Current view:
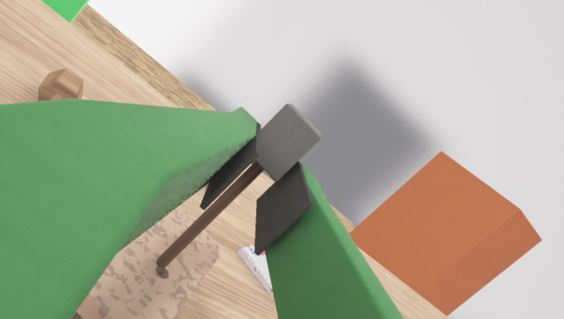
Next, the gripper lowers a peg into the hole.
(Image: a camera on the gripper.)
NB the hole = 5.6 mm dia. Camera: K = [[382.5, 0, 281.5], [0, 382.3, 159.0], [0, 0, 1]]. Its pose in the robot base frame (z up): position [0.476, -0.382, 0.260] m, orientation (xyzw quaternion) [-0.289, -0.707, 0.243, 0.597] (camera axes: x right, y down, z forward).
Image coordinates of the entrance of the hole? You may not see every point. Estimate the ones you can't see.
(162, 272)

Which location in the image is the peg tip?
(158, 265)

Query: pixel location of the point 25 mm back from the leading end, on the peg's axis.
(208, 216)

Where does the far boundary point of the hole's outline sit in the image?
(165, 268)

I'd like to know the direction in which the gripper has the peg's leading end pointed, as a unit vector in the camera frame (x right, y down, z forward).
[-0.70, 0.69, 0.17]

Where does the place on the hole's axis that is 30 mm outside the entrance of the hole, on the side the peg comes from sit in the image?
(222, 213)

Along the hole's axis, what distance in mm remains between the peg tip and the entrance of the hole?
1 mm

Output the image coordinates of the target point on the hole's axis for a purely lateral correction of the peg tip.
(164, 270)

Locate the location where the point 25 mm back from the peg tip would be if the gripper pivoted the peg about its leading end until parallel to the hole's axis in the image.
(208, 216)

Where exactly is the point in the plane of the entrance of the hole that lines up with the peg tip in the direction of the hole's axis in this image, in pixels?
(156, 267)

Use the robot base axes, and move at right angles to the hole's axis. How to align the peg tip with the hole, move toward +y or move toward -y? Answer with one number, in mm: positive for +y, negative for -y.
2

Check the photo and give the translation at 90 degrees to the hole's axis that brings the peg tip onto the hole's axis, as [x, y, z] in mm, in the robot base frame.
[-0.5, 2.4, 0.0]

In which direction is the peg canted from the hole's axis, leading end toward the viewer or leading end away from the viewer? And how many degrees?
0°

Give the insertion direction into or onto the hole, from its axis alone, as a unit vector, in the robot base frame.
[0.00, 0.00, -1.00]

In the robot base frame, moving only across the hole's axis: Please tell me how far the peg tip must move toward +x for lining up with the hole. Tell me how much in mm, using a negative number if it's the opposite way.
-1

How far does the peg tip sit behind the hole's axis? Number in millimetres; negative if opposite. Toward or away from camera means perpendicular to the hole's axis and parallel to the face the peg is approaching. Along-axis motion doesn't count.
0
